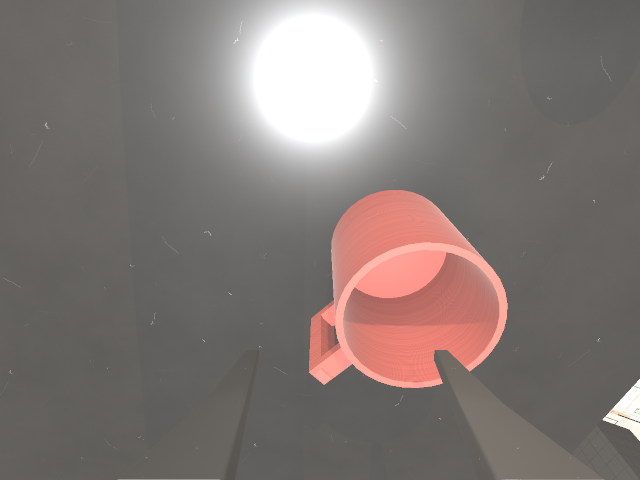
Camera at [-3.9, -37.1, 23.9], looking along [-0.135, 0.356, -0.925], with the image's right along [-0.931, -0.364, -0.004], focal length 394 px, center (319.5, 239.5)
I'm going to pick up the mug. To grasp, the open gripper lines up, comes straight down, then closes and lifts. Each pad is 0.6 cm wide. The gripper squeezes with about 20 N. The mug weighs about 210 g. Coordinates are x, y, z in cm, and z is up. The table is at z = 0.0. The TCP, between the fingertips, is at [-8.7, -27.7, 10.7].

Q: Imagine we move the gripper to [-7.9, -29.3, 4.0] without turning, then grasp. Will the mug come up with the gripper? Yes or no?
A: Yes

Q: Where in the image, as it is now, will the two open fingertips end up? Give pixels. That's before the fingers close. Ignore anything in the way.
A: [273, 248] and [403, 248]

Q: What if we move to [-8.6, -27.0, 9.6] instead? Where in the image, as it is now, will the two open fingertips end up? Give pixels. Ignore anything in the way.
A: [255, 348] and [418, 348]

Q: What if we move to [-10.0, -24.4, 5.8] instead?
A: [276, 348] and [404, 348]

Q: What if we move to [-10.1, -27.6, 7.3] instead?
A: [296, 318] and [441, 318]

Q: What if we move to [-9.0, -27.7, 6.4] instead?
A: [276, 301] and [416, 301]

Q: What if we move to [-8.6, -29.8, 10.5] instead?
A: [275, 307] and [456, 307]

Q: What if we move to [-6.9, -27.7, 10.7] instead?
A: [216, 341] and [394, 340]
